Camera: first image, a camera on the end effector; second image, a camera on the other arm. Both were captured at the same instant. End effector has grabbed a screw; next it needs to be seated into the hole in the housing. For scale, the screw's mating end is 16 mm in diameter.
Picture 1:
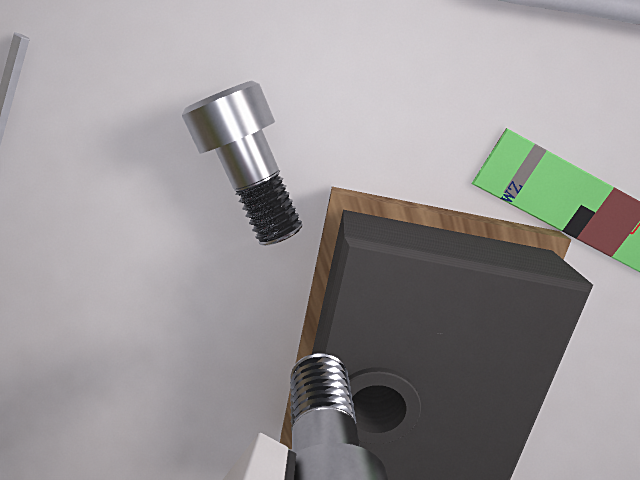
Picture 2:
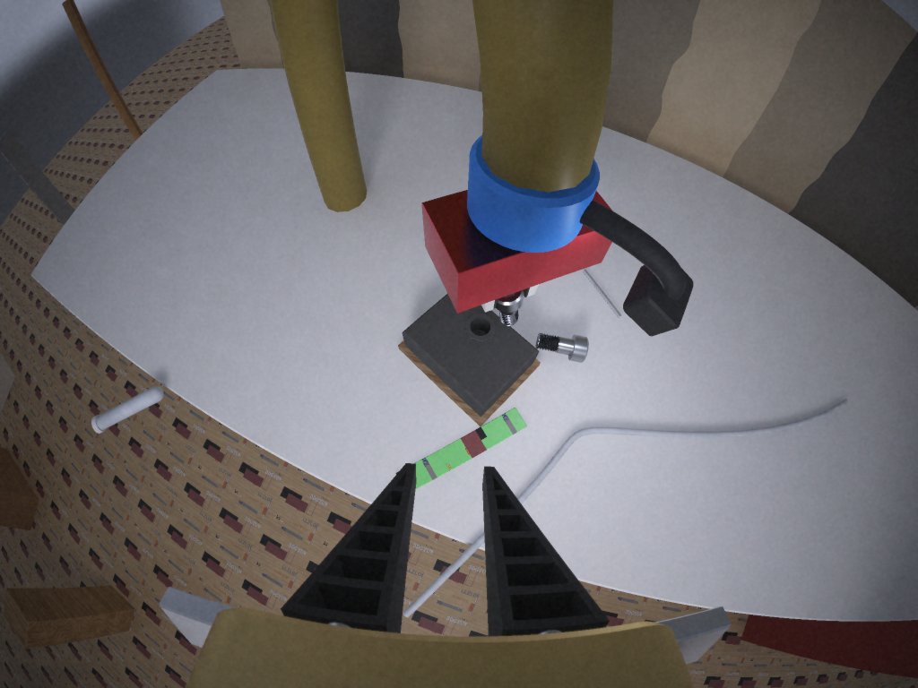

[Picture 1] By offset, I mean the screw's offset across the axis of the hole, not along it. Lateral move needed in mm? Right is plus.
16.3 mm
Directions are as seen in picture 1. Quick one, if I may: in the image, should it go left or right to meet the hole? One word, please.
right
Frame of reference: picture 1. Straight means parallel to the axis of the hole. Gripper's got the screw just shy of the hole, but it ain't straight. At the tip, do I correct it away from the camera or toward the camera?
Away
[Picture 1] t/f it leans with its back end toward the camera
false
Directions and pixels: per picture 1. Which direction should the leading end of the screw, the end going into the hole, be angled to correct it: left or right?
right
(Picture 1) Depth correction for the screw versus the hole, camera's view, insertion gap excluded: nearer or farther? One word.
farther
